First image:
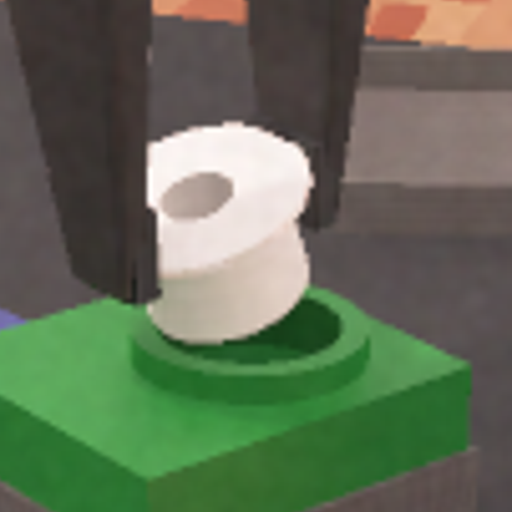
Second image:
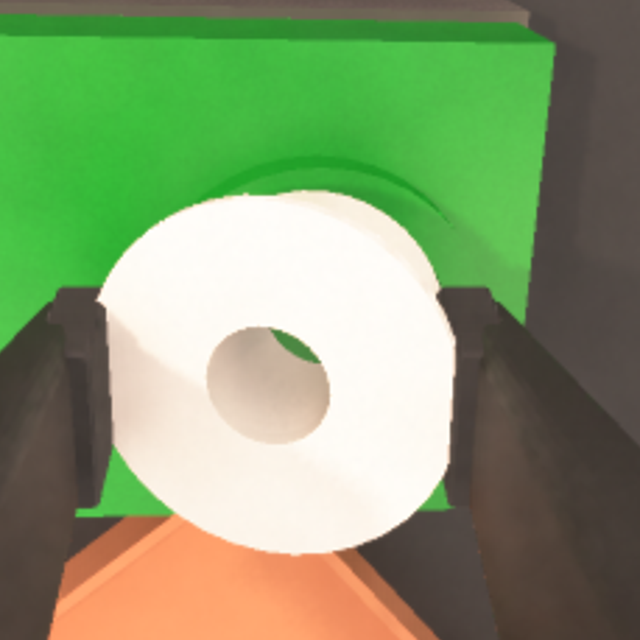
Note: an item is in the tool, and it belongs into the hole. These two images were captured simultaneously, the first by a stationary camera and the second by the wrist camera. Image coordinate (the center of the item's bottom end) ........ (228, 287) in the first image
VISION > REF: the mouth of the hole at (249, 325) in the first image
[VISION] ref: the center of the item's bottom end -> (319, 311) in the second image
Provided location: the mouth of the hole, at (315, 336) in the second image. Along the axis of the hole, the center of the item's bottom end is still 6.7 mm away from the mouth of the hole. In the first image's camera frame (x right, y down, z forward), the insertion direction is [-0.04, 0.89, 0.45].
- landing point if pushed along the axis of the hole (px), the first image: (228, 316)
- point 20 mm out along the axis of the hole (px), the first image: (250, 237)
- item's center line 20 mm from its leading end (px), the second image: (278, 370)
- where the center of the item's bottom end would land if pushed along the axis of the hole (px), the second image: (313, 295)
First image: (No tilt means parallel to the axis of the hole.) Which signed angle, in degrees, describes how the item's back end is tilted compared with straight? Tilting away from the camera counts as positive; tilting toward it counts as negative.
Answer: -15°
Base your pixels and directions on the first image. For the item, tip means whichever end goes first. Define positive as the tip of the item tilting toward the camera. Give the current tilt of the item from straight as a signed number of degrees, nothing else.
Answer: -15
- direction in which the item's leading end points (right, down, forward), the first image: [0.21, 0.72, 0.66]
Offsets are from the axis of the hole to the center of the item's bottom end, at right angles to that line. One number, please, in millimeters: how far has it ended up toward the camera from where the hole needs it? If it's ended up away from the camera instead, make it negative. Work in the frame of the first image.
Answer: -4.7 mm
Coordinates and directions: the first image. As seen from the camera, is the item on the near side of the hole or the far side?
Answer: far
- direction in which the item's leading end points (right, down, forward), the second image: [0.29, -0.37, 0.88]
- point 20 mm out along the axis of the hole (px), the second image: (333, 394)
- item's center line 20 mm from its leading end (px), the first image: (203, 214)
